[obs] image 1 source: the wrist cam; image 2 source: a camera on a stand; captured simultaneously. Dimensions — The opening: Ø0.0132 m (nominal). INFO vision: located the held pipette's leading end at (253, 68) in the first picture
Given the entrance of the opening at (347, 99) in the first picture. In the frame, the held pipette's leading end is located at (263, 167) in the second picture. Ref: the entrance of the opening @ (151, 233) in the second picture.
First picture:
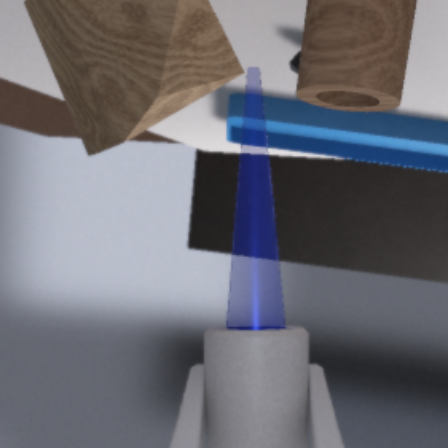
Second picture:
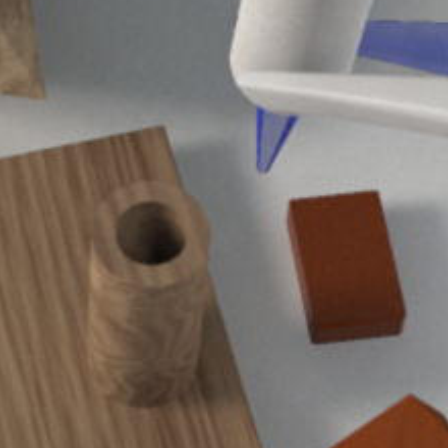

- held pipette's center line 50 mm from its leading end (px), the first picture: (256, 343)

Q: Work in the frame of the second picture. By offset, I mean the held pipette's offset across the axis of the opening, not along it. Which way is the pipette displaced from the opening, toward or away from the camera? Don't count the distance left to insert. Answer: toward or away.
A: away

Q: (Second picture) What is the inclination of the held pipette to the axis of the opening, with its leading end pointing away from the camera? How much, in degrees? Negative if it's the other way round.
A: 8
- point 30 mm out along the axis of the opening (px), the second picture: (156, 148)
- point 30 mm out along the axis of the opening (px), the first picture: (326, 247)
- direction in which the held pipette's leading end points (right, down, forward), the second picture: [-0.03, 0.47, 0.88]
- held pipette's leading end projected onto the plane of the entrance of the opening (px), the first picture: (253, 66)
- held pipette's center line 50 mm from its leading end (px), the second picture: (291, 55)
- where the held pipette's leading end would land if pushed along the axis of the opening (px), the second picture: (262, 168)
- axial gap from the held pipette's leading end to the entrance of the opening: 0.3 mm

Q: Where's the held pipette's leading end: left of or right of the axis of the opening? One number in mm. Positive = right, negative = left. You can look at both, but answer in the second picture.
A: 19.1

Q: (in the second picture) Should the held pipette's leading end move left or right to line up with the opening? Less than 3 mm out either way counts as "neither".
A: left
